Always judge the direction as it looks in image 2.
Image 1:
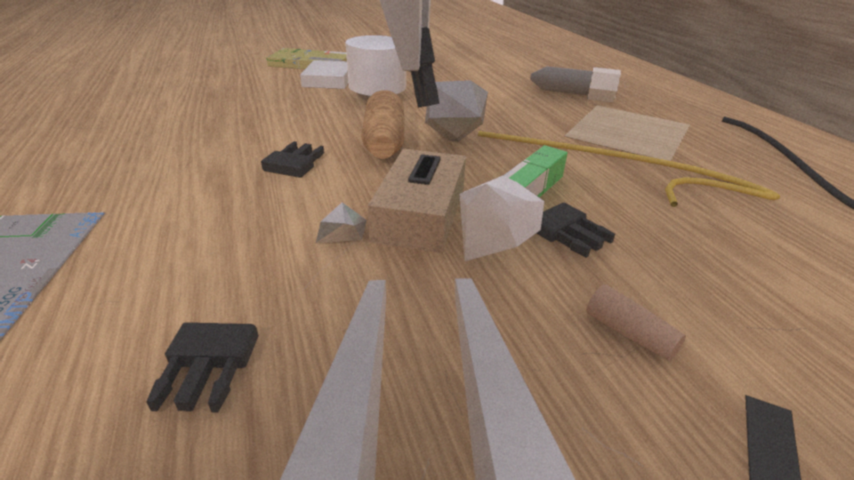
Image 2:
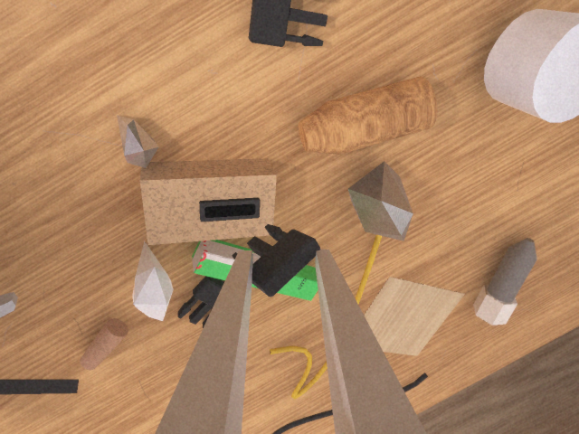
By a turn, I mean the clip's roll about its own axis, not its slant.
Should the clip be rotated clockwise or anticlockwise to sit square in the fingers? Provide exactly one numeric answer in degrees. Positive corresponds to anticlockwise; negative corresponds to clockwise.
-32
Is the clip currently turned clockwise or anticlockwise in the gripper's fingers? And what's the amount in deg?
anticlockwise, 32°
